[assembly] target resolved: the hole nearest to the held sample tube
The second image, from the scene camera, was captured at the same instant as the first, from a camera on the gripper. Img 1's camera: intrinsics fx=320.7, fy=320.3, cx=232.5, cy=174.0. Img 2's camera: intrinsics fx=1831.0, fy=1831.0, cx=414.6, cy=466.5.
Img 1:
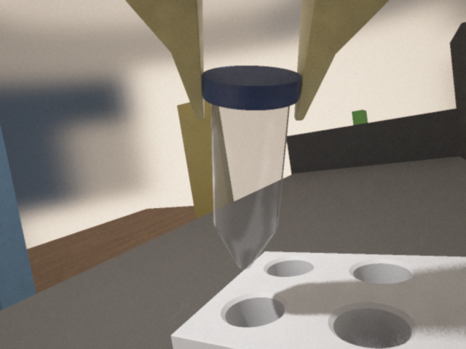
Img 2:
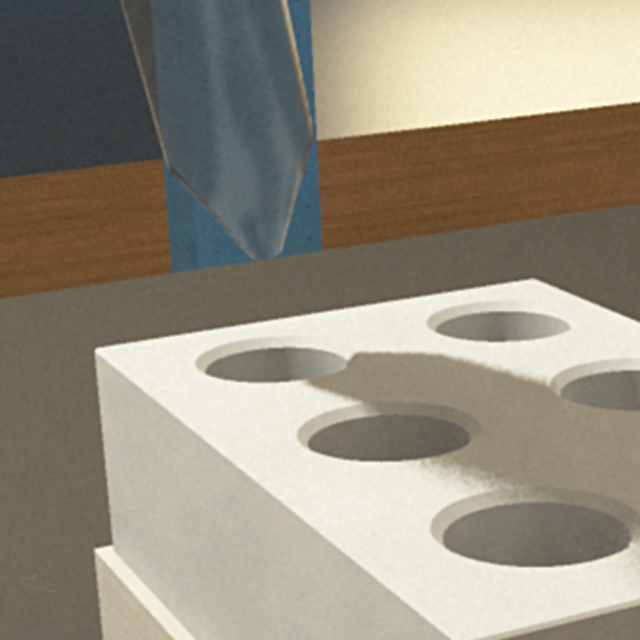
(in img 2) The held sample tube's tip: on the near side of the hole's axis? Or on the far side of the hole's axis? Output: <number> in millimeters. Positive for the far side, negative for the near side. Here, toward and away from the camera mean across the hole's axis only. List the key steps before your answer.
Img 2: tip at (264, 248), hole at (276, 358)
Img 1: tip at (244, 263), hole at (254, 308)
Let g be the gap along the axis, d the offset away from img 2's camera, and s the offset to the right in img 2
s ≈ -1.0 mm
In img 2 it looks 22.2 mm out along the axis: 0.96 g + 0.28 d = 22.2
In img 1 it looks -1.3 mm across the axis (right is positive): -0.63 d + 0.78 s = -1.3
Solving: g = 22.9 mm, d = 0.8 mm
Answer: 0.8
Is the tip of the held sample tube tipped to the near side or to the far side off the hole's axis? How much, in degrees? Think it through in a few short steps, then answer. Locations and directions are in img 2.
If it were straight, the held sample tube would be seen about 77° from end-on
It's seen about 53° from end-on
Its back end leans 77 - 53 = 24° to the near side, so its tip points to the far side
Answer: 24 degrees to the far side
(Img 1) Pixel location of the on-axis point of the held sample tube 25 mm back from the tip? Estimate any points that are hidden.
(245, 222)
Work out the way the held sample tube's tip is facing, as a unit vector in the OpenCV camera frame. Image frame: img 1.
[-0.01, 0.88, 0.48]
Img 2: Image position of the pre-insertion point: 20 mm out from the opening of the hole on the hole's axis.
(271, 263)
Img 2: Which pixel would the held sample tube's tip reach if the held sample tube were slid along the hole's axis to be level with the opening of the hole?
(271, 357)
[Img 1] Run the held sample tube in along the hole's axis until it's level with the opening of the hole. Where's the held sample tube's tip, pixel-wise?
(251, 308)
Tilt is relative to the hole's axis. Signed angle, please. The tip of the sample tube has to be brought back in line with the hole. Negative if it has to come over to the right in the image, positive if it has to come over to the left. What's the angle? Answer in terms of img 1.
-8°
